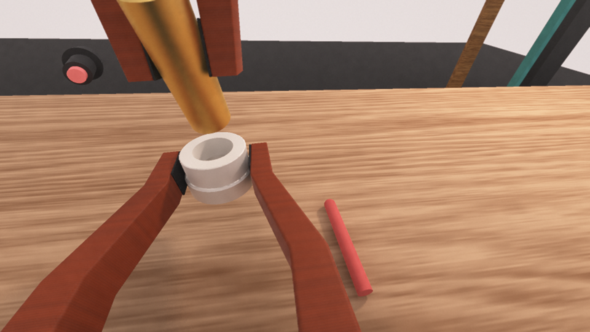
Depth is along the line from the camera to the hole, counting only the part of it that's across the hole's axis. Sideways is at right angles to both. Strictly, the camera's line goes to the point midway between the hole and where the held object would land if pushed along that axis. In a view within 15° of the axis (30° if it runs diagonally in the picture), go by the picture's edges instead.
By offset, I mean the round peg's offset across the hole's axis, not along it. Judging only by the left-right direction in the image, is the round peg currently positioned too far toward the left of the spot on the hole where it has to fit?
No
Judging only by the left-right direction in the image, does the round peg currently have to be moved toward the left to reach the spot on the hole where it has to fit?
Yes
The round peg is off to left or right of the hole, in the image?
Right
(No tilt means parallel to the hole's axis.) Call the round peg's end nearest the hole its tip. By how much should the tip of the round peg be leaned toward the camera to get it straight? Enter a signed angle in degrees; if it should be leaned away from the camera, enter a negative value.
17°
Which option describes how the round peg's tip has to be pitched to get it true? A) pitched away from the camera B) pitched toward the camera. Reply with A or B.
B
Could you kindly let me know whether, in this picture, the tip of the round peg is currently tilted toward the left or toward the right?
The tip is tilted toward the right.
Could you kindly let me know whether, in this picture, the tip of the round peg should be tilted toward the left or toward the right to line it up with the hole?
The tip should be tilted toward the left.
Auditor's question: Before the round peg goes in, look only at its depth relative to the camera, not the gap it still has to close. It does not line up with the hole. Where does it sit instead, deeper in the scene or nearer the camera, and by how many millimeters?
Nearer the camera, 3.4 mm
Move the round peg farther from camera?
Yes
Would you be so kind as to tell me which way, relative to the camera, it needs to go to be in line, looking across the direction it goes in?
Away from the camera
